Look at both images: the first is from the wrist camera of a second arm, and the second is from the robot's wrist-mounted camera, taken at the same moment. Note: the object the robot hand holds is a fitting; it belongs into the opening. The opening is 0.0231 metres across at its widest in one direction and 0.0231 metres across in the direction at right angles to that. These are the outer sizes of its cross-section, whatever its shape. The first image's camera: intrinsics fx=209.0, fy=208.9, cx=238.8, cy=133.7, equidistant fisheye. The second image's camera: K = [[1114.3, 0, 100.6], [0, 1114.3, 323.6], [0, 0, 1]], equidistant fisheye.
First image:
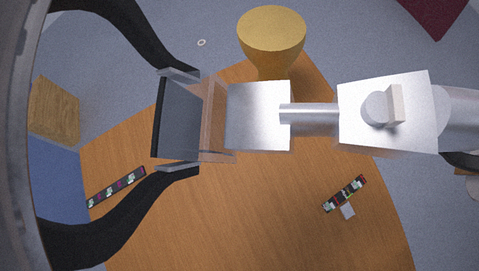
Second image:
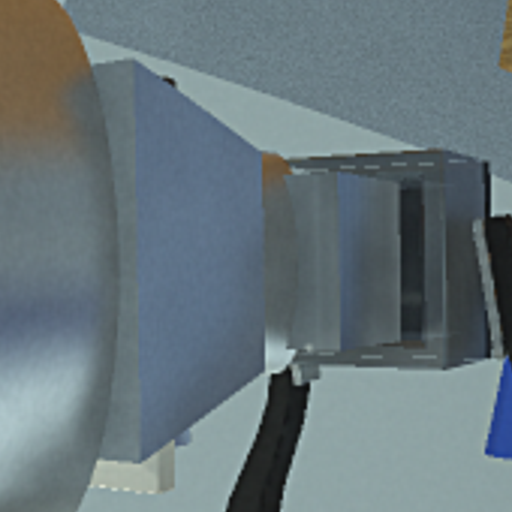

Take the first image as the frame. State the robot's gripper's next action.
It's lined up and straight, so slide it straight in.
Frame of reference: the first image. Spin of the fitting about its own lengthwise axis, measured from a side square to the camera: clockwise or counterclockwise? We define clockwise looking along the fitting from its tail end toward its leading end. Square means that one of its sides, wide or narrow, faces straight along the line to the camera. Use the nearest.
clockwise
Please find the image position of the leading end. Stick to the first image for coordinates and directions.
(235, 121)
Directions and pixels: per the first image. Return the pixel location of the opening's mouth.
(225, 122)
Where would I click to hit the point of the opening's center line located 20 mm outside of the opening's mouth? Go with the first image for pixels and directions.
(277, 122)
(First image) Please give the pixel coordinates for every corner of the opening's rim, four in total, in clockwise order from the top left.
(215, 83), (237, 102), (234, 154), (210, 149)
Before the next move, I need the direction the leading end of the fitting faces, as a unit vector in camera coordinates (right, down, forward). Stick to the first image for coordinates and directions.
[-0.95, -0.01, 0.32]
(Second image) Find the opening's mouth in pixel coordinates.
(345, 260)
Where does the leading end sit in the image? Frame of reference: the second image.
(332, 262)
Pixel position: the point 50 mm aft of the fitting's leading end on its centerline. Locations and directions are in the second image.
(129, 262)
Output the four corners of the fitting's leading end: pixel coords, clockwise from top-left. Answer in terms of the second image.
(267, 193), (398, 186), (400, 336), (270, 334)
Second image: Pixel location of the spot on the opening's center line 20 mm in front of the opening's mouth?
(282, 260)
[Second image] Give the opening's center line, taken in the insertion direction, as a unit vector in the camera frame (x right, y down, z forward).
[0.61, -0.05, 0.79]
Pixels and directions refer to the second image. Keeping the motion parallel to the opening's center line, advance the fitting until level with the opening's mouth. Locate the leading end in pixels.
(344, 262)
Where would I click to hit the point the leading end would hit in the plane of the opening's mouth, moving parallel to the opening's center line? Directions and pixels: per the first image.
(225, 121)
